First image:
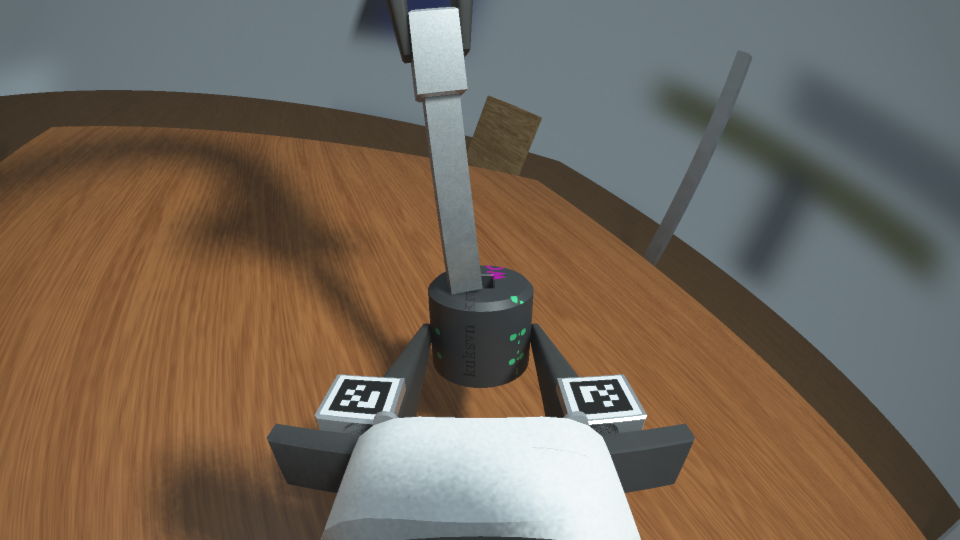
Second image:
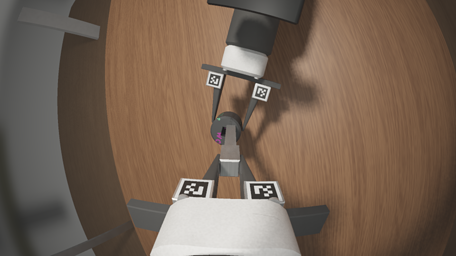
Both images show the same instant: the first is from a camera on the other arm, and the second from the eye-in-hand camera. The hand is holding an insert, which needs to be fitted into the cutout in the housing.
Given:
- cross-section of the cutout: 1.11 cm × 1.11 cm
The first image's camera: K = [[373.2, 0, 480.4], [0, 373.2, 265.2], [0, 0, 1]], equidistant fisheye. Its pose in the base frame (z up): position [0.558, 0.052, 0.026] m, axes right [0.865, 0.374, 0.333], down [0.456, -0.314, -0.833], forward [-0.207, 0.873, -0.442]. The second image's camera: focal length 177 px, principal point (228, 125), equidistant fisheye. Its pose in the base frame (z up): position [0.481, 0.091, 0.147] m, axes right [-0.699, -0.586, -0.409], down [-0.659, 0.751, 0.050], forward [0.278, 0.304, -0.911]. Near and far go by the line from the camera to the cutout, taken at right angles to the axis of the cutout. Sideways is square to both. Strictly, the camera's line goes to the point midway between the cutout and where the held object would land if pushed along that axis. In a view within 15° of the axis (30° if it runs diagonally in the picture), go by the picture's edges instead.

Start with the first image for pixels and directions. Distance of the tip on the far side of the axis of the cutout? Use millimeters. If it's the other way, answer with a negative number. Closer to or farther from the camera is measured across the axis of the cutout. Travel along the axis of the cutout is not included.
-5.8
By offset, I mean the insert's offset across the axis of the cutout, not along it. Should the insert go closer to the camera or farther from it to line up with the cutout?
Farther
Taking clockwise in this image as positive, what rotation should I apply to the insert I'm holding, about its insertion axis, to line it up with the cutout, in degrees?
+13°
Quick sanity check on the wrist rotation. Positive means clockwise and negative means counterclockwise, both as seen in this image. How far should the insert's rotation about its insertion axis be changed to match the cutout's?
13°
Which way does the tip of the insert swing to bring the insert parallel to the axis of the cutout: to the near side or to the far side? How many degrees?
0°
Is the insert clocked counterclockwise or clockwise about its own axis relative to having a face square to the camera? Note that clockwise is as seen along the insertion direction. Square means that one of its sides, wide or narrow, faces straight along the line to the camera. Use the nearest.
counterclockwise
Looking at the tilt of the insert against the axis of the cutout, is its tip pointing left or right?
right
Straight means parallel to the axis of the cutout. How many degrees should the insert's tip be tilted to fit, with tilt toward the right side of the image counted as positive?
-6°
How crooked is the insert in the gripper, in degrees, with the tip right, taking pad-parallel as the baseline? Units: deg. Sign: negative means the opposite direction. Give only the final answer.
0
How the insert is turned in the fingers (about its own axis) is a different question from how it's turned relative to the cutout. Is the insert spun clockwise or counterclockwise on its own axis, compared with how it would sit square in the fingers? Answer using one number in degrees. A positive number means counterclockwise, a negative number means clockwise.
0
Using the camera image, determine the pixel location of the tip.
(464, 285)
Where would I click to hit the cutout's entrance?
(476, 280)
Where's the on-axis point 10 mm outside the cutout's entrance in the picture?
(476, 252)
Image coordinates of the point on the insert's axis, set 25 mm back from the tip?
(454, 209)
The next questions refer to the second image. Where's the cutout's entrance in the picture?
(226, 132)
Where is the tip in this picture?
(230, 129)
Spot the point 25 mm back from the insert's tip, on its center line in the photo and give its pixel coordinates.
(230, 137)
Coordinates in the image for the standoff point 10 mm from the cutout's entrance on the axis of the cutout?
(225, 135)
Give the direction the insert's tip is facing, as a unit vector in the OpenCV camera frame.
[0.02, -0.30, 0.95]
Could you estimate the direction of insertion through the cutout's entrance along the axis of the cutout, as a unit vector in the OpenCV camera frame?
[0.13, -0.27, 0.95]
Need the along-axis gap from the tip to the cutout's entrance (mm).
0.8
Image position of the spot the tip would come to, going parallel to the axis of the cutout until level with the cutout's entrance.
(230, 129)
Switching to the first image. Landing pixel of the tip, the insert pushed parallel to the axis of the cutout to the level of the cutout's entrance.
(464, 288)
